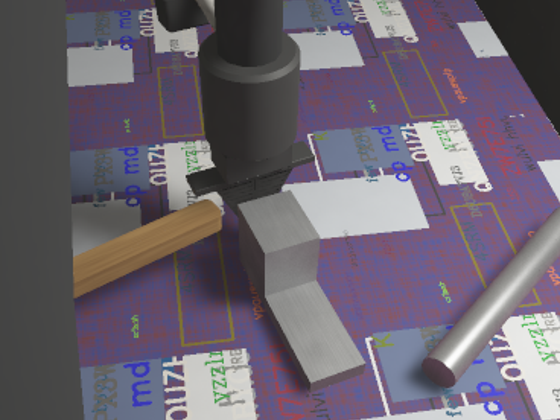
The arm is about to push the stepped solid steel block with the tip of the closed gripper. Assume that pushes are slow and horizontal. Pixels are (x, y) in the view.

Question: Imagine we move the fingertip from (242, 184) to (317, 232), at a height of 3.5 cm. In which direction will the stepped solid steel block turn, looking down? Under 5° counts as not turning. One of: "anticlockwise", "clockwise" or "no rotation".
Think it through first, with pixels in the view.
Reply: In the view, it goes mostly right.
The center of mass is at (286, 270). Projected to the push's height, it's at (286, 259).
The push's line passes above the center of mass.
Pushing right, above the center of mass, turns it clockwise.
Answer: clockwise
